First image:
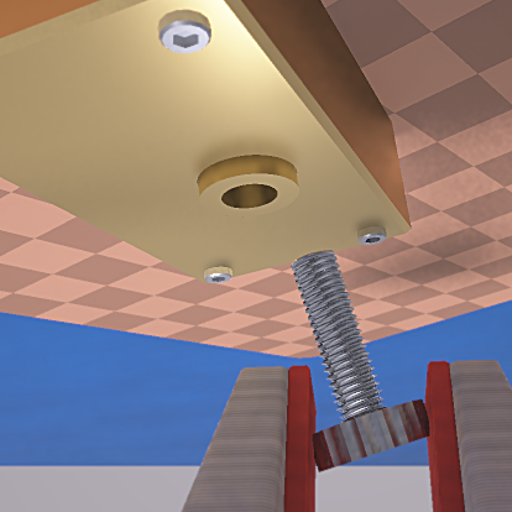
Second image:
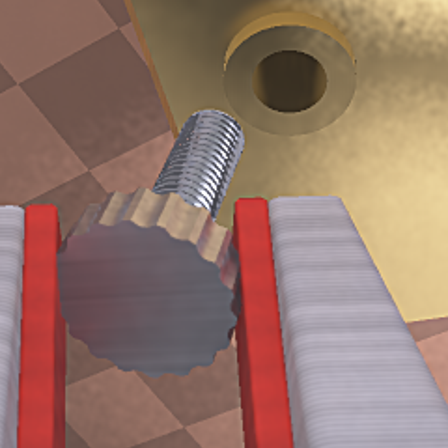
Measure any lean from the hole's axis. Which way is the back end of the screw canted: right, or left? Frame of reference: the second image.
It's canted left.

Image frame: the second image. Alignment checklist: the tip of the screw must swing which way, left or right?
left

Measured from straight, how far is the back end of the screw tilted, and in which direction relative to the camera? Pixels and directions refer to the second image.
5°, toward the camera

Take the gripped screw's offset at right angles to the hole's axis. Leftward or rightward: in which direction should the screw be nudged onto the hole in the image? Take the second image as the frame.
Rightward

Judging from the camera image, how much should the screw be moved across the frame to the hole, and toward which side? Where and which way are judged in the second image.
7 mm toward the right
